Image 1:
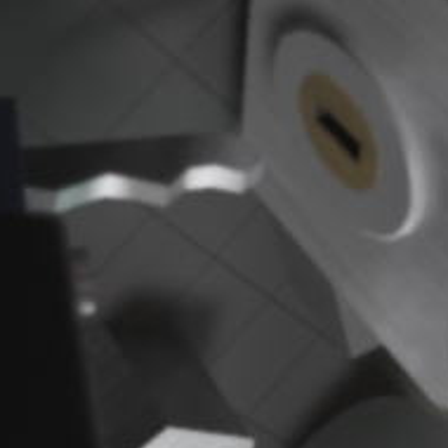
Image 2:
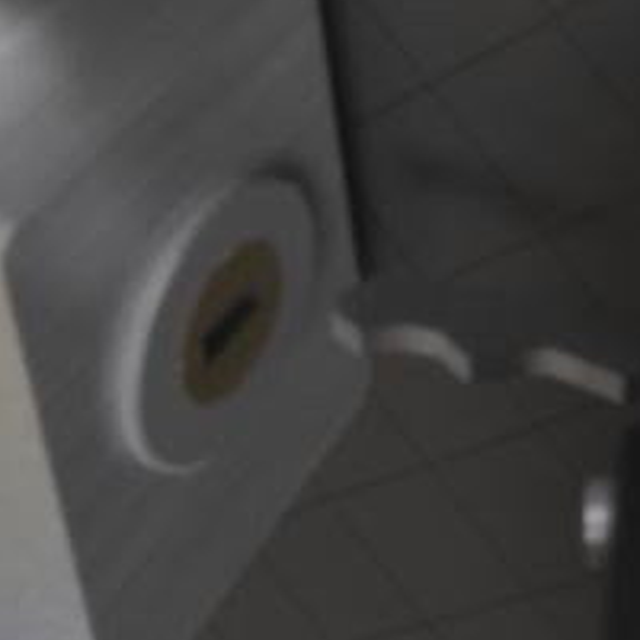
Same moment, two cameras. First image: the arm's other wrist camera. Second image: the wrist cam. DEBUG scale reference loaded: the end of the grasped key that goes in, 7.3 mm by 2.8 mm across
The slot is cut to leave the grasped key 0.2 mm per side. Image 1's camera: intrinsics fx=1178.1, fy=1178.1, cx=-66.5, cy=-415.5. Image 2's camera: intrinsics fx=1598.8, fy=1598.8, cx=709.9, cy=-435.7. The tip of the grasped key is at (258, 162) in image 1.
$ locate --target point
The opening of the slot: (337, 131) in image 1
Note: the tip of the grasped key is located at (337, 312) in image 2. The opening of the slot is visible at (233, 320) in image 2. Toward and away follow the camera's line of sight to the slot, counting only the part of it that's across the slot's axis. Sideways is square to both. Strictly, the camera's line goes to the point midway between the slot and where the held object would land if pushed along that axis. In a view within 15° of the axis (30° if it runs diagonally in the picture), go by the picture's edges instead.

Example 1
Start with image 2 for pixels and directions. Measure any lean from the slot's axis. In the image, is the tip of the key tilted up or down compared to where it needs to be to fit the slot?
down
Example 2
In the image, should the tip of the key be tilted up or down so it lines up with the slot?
up
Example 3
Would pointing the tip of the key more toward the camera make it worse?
Yes
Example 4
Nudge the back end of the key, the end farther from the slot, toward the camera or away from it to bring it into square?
Toward the camera
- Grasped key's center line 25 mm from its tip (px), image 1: (48, 180)
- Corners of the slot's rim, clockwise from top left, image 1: (316, 98), (362, 144), (359, 165), (314, 118)
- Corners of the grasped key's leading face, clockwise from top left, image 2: (341, 289), (342, 314), (333, 335), (332, 310)
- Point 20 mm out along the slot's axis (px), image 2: (435, 388)
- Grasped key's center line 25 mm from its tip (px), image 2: (631, 360)
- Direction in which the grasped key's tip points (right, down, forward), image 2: [-0.99, -0.11, 0.11]
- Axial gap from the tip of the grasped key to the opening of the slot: 9.5 mm
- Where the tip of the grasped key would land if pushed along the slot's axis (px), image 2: (244, 282)
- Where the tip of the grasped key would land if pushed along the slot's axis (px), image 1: (324, 133)
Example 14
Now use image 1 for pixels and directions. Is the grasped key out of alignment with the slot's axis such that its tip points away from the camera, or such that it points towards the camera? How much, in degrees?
Towards, 4°
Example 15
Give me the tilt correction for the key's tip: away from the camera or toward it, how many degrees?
Away from the camera, 4°
